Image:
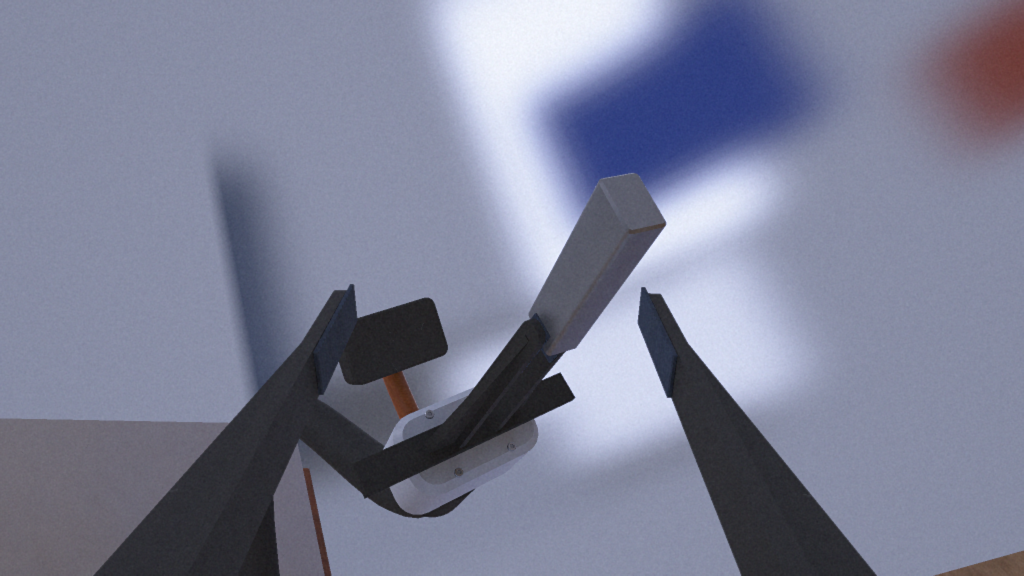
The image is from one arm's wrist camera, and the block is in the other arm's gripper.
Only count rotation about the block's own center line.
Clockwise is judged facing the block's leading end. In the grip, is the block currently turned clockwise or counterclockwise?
clockwise

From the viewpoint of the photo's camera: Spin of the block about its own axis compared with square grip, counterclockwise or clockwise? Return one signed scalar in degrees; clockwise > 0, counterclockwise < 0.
8

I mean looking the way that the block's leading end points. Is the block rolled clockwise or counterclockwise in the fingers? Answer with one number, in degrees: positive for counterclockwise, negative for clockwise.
8
